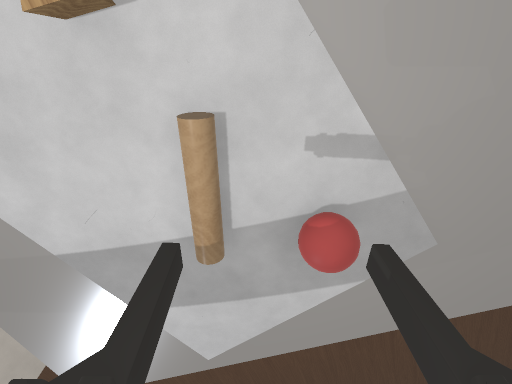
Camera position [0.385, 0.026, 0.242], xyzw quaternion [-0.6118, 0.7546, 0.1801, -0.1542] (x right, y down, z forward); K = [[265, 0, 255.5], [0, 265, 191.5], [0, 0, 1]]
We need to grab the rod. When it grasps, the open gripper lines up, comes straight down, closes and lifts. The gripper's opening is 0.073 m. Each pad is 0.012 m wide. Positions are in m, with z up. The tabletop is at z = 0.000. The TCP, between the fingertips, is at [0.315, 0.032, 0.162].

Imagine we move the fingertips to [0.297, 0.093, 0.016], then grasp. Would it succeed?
Yes

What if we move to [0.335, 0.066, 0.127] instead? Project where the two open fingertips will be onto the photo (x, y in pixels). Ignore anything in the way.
[117, 188] and [268, 189]

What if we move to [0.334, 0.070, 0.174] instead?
[44, 257] and [268, 258]
